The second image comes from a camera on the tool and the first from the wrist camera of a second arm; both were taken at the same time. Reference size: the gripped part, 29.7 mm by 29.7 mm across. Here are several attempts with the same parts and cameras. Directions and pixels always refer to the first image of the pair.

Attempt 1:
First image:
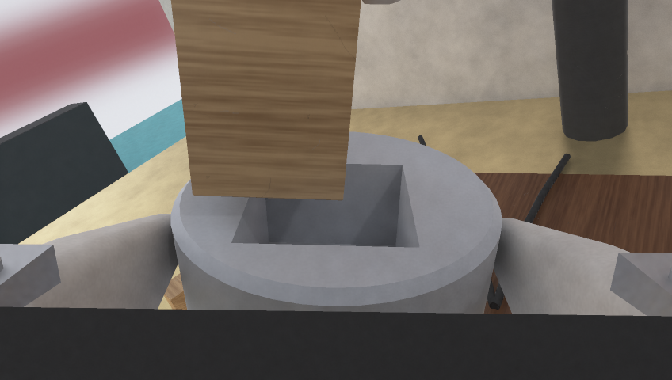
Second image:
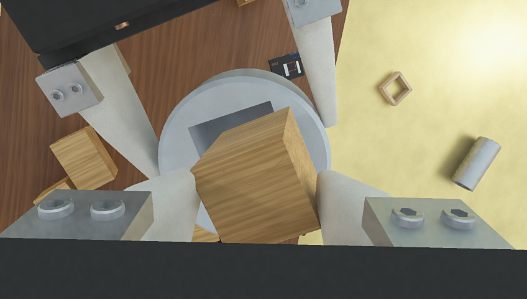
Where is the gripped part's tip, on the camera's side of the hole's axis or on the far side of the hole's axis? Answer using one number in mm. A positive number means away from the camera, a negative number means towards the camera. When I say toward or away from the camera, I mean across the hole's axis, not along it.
1.2
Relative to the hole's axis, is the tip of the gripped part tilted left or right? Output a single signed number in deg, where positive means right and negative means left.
-3.2
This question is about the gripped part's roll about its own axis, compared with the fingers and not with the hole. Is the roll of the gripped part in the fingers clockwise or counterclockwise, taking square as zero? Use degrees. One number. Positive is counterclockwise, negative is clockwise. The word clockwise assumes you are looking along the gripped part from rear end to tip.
24.4
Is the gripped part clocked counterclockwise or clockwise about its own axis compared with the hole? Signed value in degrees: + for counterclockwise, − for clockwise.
4.3
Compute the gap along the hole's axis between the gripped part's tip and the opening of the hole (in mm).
8.9

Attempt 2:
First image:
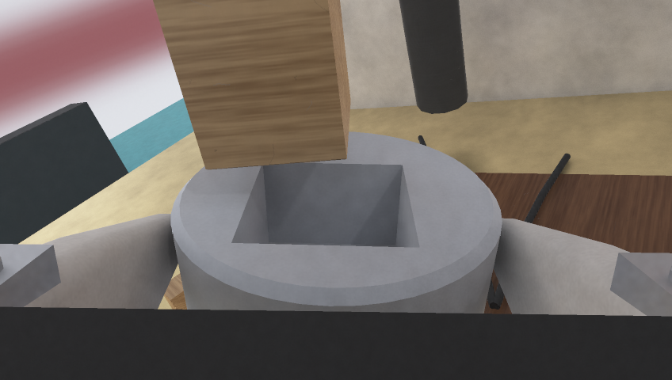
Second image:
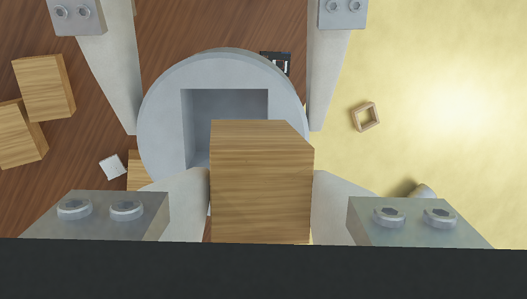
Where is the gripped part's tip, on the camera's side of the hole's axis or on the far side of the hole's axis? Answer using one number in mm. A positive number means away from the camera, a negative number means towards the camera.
7.1
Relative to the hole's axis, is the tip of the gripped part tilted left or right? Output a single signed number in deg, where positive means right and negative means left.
7.4
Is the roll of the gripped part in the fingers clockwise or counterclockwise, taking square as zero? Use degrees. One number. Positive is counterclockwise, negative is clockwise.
0.3
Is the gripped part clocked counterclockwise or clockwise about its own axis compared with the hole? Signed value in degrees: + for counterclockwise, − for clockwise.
-1.4
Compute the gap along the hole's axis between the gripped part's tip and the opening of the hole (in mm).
13.6

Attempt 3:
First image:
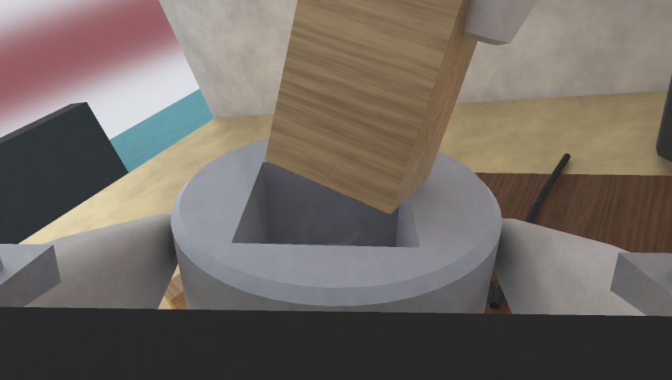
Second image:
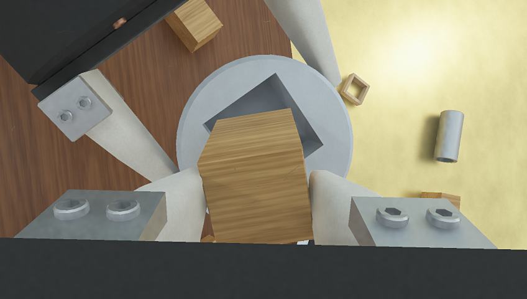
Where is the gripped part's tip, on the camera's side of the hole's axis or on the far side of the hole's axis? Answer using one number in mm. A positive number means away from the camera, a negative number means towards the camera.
2.4
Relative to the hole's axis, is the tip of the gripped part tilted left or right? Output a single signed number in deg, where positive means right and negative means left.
-13.8
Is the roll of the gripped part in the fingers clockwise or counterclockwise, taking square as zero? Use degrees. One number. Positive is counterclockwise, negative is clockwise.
11.0
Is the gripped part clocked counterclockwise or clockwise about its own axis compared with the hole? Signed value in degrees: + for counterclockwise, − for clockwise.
-24.6
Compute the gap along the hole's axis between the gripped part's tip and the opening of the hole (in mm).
6.0
